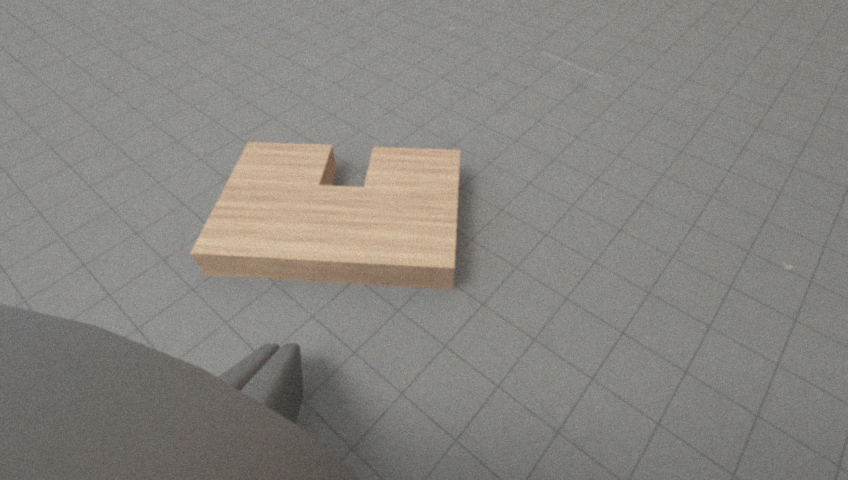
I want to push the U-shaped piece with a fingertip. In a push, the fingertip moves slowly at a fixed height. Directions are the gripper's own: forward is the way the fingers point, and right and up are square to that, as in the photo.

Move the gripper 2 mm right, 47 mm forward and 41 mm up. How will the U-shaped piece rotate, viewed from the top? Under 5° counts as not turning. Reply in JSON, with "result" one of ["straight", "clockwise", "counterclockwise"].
{"result": "clockwise"}

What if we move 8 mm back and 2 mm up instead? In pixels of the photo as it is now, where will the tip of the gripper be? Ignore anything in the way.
(272, 379)
